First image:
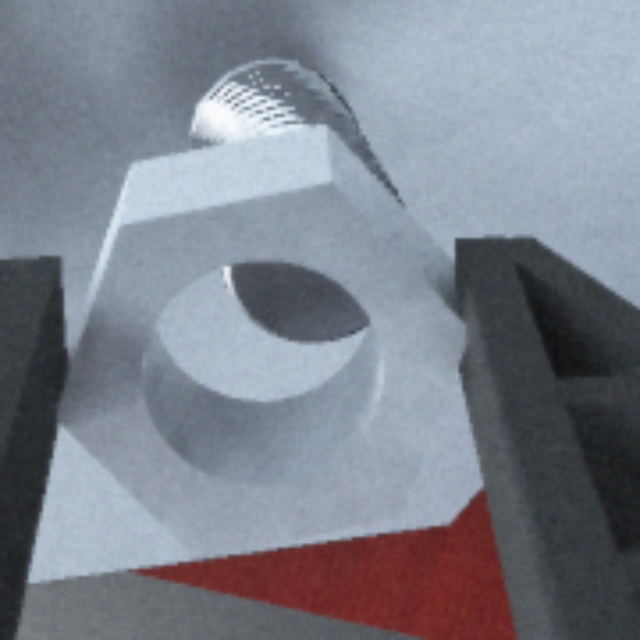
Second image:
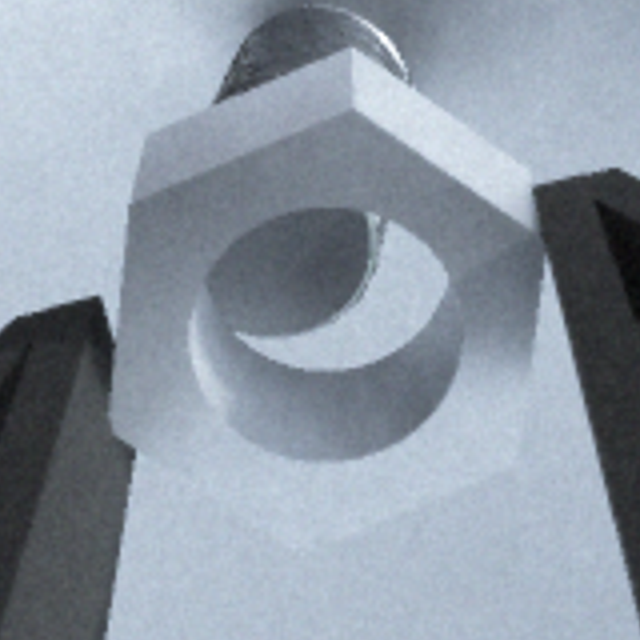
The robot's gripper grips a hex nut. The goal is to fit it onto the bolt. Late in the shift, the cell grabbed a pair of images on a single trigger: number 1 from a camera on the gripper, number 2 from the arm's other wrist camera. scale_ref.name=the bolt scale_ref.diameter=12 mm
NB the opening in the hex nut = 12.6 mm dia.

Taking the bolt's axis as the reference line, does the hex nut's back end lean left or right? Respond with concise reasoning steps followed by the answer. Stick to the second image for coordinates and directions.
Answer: Leading end at [327, 254]
10 mm back along its center line: [327, 334]
If it were straight, that would be at [303, 341]
The difference has a component of 20.6 px right
At about 21.6 px/mm, that's 20.6 / 21.6 = 1.0 mm
Its back end leans asin(1.0 / 10) = 6° that way, so its leading end points left
Answer: right
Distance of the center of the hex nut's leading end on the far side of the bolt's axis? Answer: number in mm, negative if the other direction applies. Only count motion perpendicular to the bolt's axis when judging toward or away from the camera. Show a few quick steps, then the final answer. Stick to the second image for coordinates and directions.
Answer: The second image: leading end at [327, 254], bolt at [268, 240]
The first image: leading end at [263, 298], bolt at [318, 255]
Let g be the gap along the axis, d the offset away from the second image's camera, and s the offset to the right in the second image
s ≈ 3.1 mm
In the second image it looks -0.3 mm out along the axis: 0.41 g + 0.91 d - 0.03 s = -0.3
In the first image it looks 1.1 mm out along the axis: 0.38 g - 0.6 d - 0.7 s = 1.1
Solving: g = 4.8 mm, d = -2.4 mm
Answer: -2.4
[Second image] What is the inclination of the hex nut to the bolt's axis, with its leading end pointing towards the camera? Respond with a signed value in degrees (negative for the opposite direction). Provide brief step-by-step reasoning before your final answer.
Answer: If it were straight, the hex nut would be seen about 24° from end-on
It's seen about 21° from end-on
Its back end leans 24 - 21 = 3° closer to the camera, so its leading end points farther from the camera
Answer: -3
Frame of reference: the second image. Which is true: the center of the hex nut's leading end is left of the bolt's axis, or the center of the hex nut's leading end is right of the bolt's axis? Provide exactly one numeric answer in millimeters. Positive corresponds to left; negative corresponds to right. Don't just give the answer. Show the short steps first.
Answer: Leading end at [327, 254], bolt at [268, 240]
Gap along the axis ≈ 4.8 mm
Pushed straight on, it lands at [337, 217]
Its miss has a component of 59.4 px right
Scale that way ≈ 18.93 px/mm
Offset = 59.4 / 18.93 = 3.1 mm
Answer: -3.1
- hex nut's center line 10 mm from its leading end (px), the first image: [263, 372]
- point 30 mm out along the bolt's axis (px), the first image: [413, 490]
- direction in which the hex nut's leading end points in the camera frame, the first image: [-0.07, -0.21, 0.98]
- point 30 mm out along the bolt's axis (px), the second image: [165, 536]
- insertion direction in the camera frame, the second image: [0.04, -0.24, 0.97]
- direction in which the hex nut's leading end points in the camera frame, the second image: [-0.07, -0.21, 0.98]
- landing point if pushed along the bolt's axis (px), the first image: [253, 268]
